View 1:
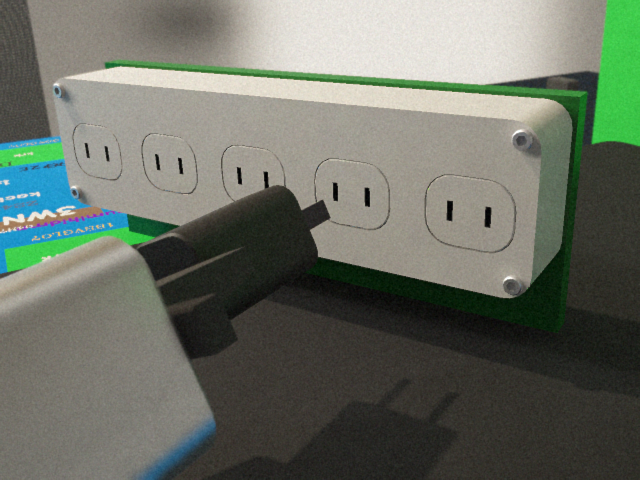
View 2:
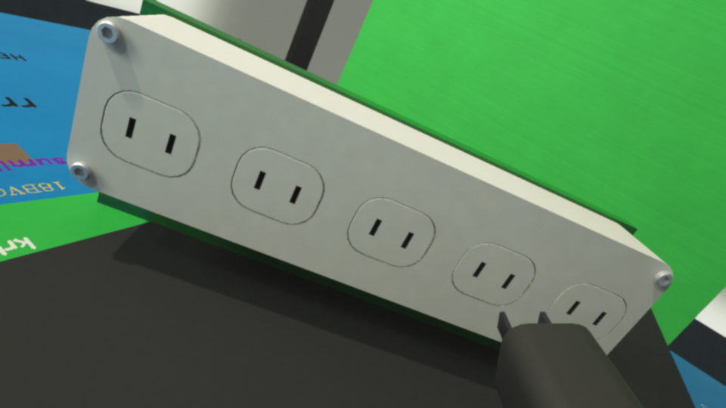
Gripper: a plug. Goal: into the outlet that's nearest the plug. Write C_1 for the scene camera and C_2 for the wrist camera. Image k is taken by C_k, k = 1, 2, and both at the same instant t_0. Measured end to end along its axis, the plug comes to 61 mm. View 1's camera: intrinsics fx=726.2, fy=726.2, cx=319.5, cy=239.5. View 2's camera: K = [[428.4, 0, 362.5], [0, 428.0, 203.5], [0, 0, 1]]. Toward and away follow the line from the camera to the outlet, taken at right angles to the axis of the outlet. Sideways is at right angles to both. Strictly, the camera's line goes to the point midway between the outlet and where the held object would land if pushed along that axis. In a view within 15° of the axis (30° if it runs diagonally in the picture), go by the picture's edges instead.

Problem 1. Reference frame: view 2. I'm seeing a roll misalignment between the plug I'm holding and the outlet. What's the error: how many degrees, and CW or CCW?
25° CCW
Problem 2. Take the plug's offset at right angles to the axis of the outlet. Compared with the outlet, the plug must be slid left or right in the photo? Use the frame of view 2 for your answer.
Left
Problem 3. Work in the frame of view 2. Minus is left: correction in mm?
-1.3 mm
